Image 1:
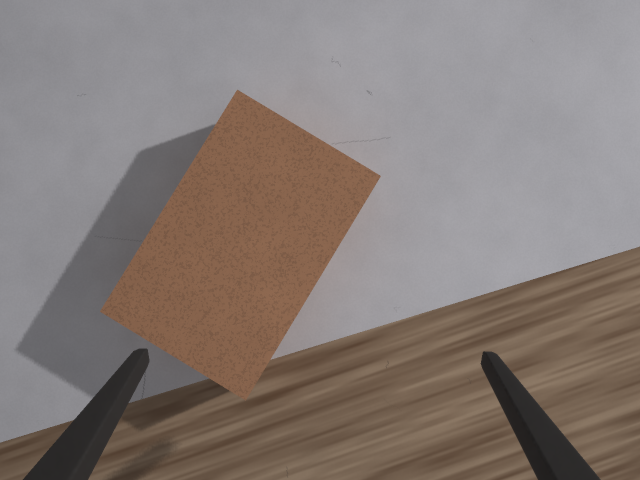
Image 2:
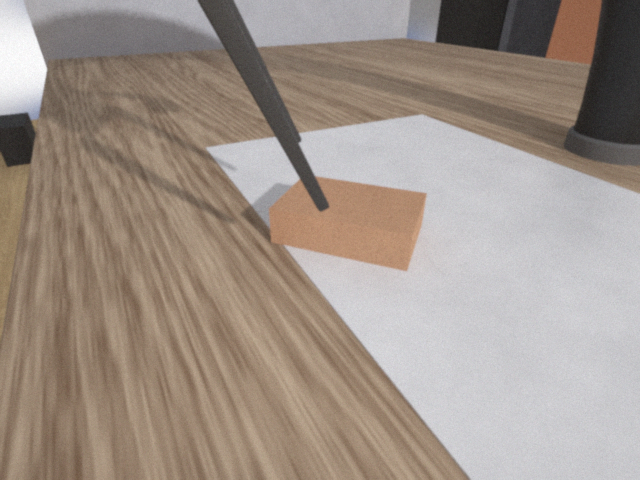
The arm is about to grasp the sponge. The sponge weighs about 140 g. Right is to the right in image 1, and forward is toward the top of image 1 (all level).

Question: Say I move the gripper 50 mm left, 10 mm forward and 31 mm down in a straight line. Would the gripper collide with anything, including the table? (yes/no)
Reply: no
